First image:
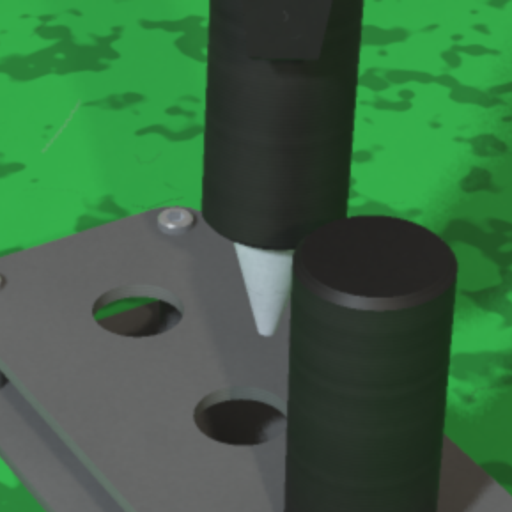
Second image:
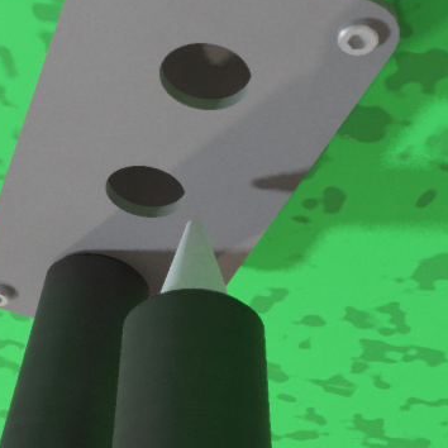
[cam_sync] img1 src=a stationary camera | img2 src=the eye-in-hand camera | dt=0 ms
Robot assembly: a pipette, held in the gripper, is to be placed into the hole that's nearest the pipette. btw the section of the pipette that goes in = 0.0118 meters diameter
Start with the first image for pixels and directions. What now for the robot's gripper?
Tilt the pipette's rear end 5.6° toward the viewer, pivoting on its tip. Shift the pipette 3.0 mm to the left and 8.8 mm toward the viewer. Then guide it straight in.
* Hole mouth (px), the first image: (242, 415)
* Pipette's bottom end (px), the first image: (267, 331)
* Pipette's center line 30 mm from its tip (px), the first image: (279, 122)
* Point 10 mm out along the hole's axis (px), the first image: (243, 353)
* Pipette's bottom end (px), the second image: (195, 224)
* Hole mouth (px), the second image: (145, 192)
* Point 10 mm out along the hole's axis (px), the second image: (134, 246)
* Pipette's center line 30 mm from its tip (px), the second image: (192, 429)
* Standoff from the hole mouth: 7.4 mm
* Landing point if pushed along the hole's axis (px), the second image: (200, 185)
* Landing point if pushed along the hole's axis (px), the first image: (265, 376)

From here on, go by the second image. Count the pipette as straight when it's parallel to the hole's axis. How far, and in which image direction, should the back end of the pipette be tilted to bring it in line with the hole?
5.2° to the left
